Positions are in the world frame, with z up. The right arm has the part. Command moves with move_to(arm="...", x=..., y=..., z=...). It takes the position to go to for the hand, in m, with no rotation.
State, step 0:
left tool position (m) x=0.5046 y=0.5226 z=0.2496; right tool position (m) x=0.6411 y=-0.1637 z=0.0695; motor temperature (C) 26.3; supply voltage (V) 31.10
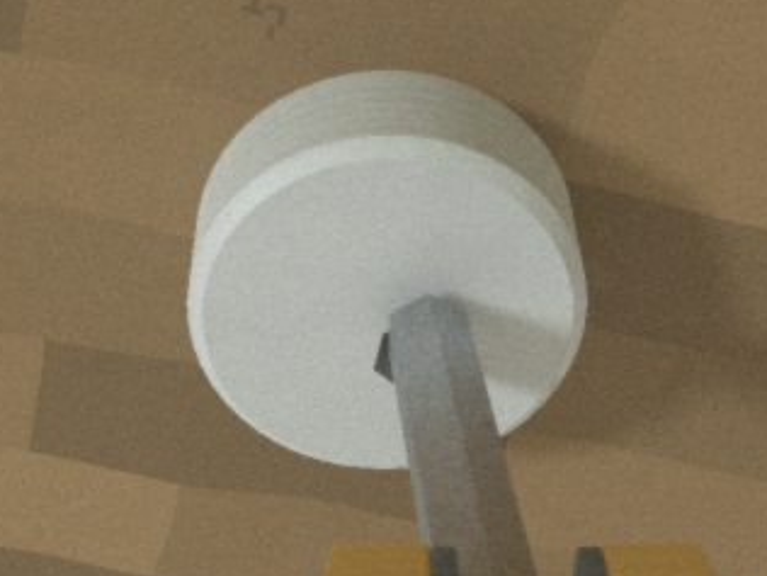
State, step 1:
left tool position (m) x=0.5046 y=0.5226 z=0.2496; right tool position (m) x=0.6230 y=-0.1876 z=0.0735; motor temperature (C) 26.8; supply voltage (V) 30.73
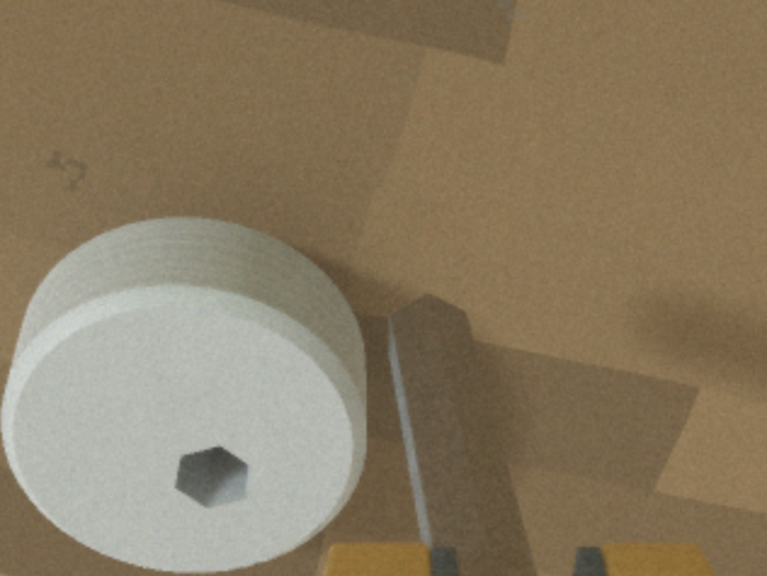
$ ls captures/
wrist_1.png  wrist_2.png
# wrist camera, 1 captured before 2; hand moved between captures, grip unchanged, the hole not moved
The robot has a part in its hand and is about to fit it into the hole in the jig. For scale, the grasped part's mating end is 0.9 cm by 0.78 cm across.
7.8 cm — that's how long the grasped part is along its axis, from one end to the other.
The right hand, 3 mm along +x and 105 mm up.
move_to(arm="right", x=0.6260, y=-0.1876, z=0.1785)

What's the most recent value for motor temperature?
26.8 C
